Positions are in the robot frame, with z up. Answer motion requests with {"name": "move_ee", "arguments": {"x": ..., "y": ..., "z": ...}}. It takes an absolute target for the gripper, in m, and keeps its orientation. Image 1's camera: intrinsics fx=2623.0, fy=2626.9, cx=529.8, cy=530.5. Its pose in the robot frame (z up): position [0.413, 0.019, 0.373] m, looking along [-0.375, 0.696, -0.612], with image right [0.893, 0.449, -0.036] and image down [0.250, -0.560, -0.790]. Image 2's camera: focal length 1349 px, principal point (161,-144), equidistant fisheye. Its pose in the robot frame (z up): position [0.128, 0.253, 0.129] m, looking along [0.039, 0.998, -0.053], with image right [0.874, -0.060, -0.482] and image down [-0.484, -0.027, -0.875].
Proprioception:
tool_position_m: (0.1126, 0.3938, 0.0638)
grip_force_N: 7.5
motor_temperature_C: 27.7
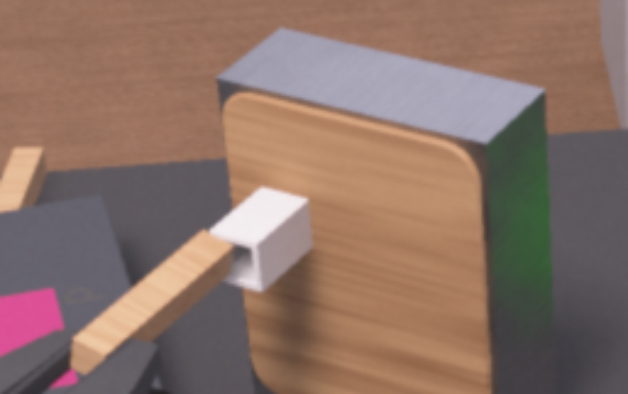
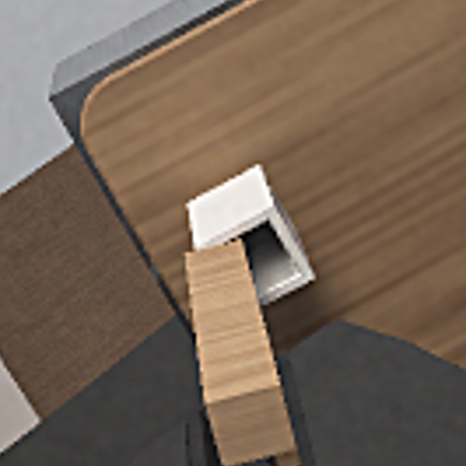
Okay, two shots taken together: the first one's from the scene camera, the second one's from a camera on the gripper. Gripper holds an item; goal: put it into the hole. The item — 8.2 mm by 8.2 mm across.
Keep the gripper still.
{"name": "move_ee", "arguments": {"x": 0.1126, "y": 0.3938, "z": 0.0638}}
